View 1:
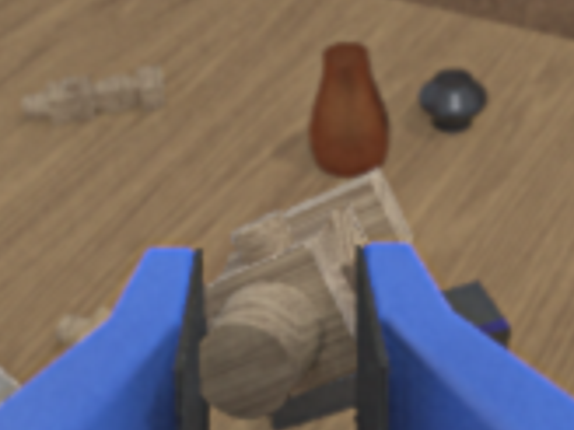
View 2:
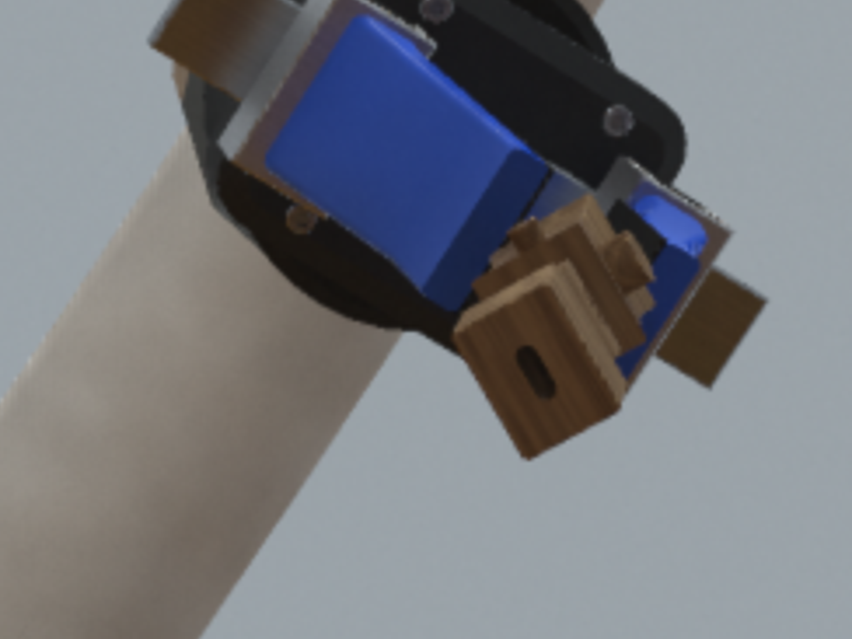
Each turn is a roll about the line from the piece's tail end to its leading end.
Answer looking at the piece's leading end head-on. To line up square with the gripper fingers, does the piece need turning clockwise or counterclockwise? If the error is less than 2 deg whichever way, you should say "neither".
Counterclockwise
